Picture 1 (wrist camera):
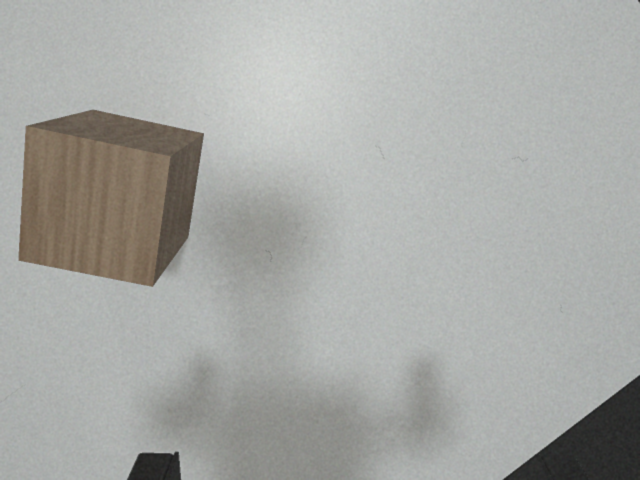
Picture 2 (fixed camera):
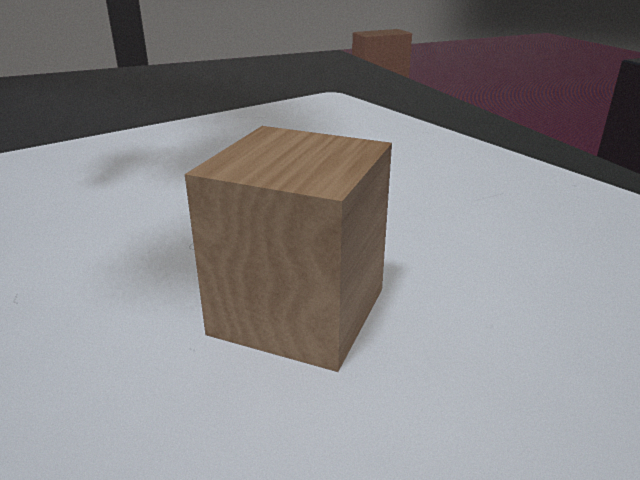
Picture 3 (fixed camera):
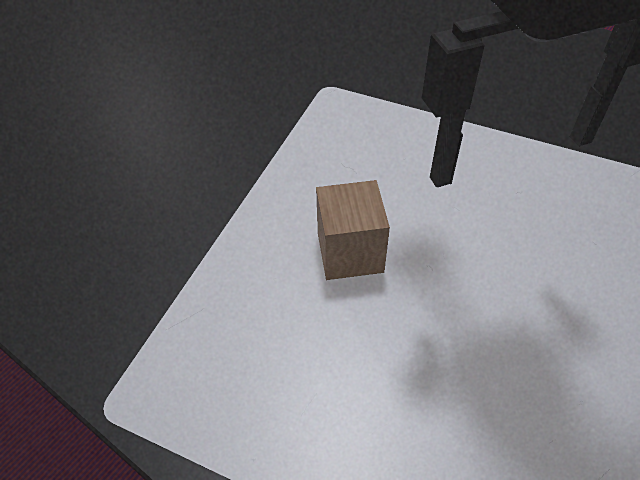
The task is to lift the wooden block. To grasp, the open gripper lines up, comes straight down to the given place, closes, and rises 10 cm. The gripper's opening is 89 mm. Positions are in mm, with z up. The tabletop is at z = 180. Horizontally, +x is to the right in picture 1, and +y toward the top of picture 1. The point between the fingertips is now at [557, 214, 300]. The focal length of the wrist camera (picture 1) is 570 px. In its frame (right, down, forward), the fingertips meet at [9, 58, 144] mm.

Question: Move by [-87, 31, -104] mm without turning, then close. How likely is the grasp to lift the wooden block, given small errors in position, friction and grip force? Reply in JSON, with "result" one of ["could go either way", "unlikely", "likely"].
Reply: {"result": "likely"}

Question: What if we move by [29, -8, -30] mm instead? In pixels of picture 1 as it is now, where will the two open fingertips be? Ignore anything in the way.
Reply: [298, 422] and [586, 424]

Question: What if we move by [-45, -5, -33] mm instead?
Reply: [62, 409] and [348, 411]

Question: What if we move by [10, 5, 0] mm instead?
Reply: [219, 451] and [574, 453]

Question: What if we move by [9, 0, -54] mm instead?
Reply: [243, 360] and [503, 361]
